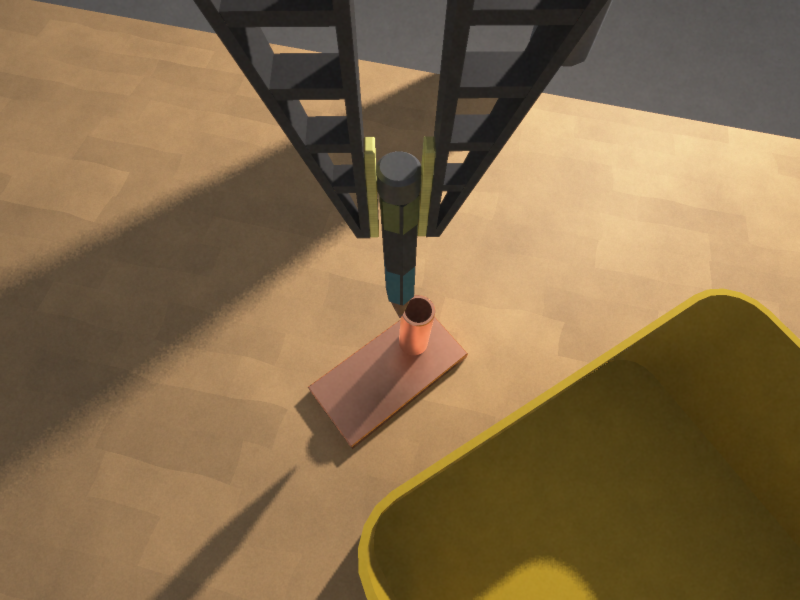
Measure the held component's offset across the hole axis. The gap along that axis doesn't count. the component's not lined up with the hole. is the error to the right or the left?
to the left
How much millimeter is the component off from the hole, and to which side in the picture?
7.2 mm to the left
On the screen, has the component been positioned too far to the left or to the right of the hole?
It has been positioned too far to the left.
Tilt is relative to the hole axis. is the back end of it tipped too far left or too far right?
left
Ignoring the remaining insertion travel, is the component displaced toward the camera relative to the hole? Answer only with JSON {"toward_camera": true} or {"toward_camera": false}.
{"toward_camera": true}
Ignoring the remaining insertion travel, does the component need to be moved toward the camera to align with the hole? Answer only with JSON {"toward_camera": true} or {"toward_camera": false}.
{"toward_camera": false}
